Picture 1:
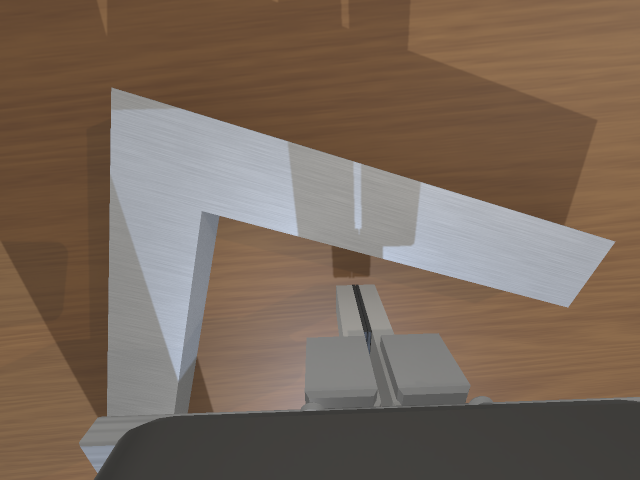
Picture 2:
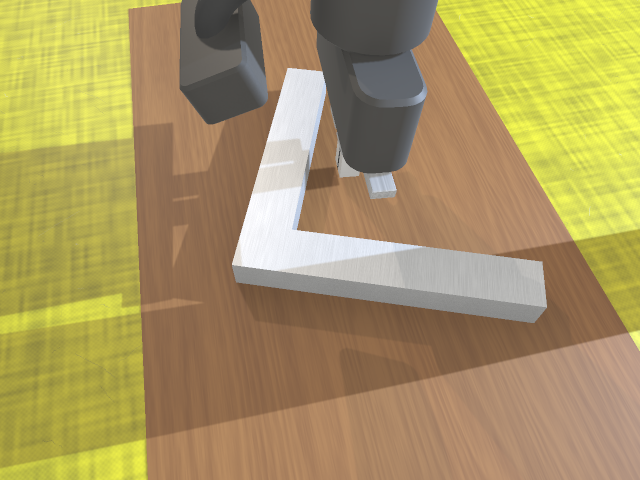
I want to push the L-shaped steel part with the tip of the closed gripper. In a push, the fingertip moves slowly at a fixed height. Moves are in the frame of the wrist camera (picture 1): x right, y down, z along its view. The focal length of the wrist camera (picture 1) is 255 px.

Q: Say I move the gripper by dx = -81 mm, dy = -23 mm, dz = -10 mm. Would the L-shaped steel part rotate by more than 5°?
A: No

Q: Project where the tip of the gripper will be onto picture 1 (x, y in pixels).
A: (145, 243)

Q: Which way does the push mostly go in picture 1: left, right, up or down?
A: left

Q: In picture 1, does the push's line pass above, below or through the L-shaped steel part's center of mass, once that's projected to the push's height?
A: Through it

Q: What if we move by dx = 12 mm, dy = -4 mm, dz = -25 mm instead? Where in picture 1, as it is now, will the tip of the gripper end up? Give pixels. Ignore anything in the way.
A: (403, 301)
